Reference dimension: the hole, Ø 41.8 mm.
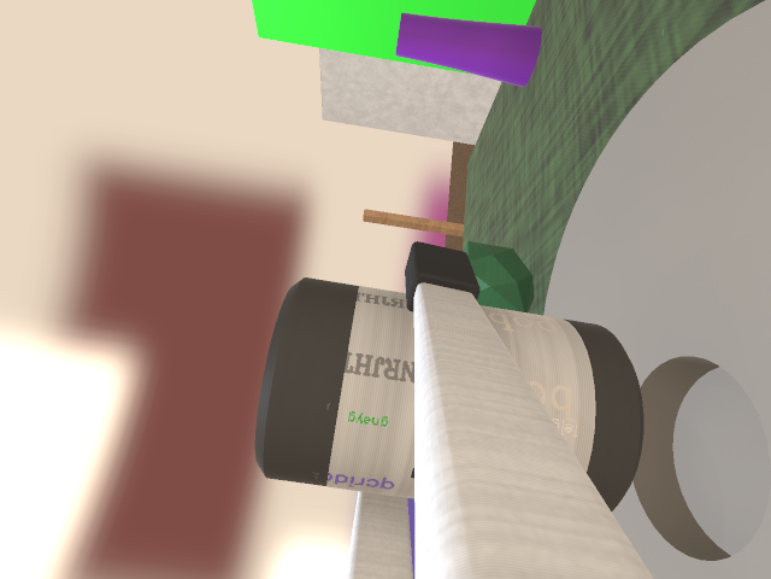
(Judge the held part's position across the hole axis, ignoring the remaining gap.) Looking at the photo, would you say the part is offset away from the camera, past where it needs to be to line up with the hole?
No
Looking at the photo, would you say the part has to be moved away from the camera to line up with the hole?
Yes
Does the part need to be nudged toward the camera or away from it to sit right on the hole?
Away from it
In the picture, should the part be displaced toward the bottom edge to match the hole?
Yes
